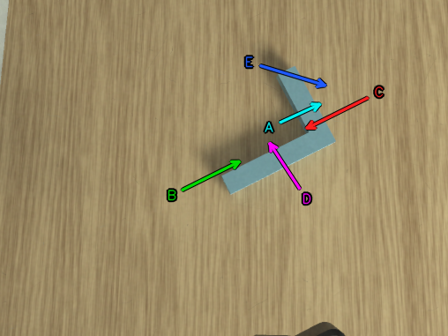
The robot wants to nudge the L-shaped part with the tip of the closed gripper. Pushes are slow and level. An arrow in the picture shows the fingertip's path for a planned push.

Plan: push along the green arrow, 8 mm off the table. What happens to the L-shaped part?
It slides along with almost no turn.
